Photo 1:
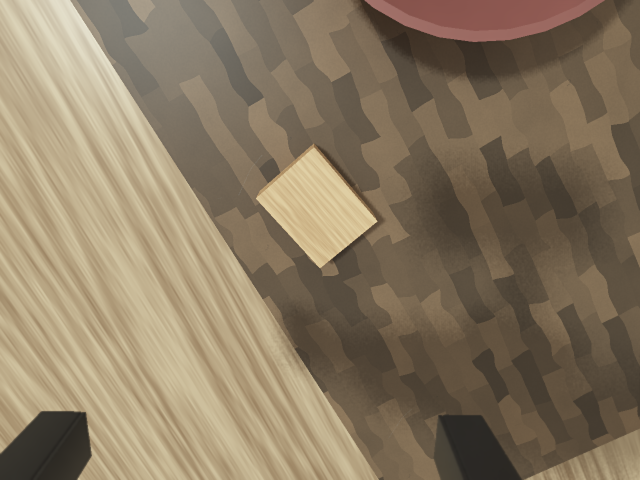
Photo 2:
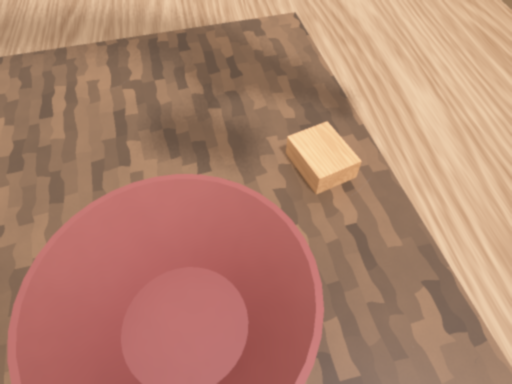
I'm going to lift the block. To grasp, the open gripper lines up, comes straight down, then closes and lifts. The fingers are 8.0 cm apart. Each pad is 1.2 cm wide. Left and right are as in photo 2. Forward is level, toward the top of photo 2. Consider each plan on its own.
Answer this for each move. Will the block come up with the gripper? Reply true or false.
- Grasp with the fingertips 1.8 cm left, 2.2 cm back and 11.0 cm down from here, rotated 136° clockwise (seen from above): false
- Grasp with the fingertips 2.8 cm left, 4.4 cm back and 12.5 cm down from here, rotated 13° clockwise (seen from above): false
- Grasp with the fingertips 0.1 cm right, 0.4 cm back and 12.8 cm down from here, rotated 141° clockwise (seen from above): false
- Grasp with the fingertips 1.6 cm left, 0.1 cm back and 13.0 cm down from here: false
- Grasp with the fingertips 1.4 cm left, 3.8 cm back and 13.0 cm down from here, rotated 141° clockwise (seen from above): true
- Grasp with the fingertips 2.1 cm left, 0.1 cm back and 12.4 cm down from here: false
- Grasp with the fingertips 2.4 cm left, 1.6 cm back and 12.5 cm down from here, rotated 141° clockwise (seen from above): true
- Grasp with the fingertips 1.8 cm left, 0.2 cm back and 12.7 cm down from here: false
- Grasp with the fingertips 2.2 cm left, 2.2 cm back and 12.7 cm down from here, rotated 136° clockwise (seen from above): true
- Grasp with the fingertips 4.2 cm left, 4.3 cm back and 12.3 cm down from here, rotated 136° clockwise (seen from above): false
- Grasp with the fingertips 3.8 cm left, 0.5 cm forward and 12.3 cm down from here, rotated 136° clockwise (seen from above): false
